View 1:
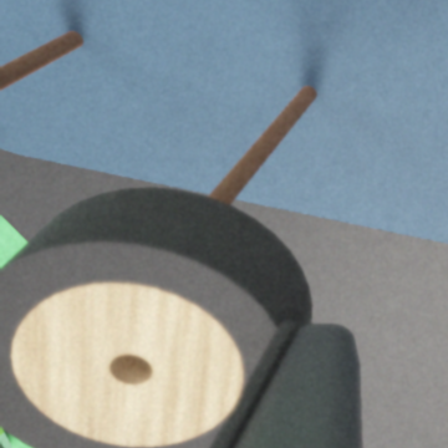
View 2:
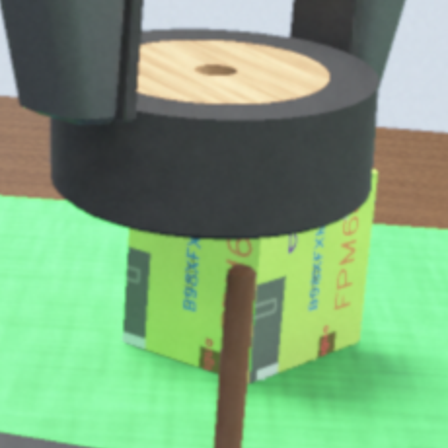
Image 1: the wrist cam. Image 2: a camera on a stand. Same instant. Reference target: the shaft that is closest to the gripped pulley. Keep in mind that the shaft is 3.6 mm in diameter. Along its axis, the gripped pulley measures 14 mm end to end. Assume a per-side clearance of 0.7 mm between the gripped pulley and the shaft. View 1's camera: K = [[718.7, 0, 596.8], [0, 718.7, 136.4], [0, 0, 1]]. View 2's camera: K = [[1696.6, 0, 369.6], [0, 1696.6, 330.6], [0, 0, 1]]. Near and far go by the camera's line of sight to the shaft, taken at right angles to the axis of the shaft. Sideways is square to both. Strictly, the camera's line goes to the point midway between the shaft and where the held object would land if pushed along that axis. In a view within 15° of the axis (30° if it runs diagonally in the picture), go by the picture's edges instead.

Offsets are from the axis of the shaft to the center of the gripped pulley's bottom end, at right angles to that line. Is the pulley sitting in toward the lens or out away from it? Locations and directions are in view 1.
out
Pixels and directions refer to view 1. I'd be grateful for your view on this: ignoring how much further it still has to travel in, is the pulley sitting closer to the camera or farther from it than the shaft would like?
farther
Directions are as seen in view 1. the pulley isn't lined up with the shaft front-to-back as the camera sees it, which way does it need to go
forward, toward the camera
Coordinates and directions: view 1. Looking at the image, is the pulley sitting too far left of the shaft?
No
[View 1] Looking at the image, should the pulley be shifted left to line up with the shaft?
Yes
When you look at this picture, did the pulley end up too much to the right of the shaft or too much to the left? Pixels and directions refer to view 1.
right
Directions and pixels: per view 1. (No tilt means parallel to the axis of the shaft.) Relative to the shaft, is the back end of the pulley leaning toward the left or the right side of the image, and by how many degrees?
Toward the right side, 3 degrees
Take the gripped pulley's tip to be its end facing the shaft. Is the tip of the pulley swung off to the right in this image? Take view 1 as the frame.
No.
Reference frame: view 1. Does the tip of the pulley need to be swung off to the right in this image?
Yes.
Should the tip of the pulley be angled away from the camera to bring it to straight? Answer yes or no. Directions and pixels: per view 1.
no
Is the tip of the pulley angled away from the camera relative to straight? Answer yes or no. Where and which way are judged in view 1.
yes
